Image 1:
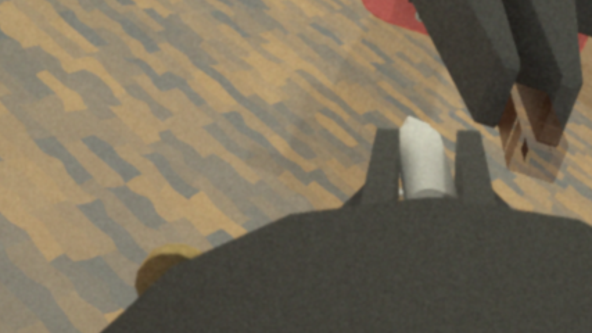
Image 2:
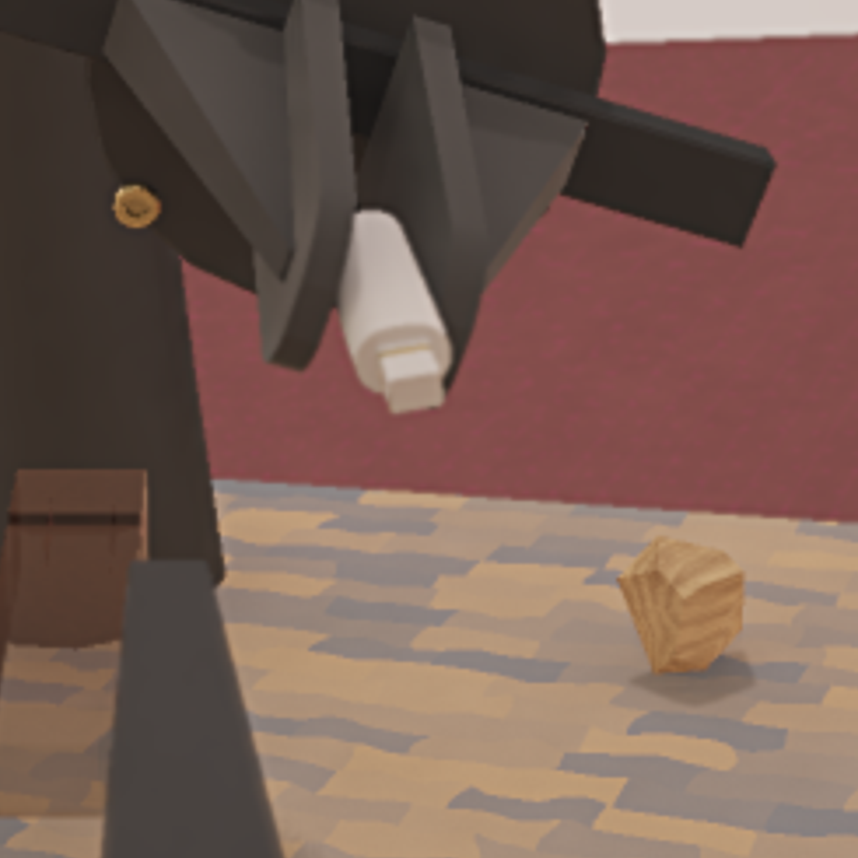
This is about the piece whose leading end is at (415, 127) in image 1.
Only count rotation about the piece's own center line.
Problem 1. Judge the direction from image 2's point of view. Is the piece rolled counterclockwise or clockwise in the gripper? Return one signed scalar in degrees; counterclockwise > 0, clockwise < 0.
25
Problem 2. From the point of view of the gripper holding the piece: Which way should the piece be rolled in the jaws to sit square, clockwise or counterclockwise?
Counterclockwise
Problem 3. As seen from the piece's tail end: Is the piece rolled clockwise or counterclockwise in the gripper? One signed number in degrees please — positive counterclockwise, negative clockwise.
-25
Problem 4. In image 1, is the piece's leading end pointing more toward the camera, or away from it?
Away
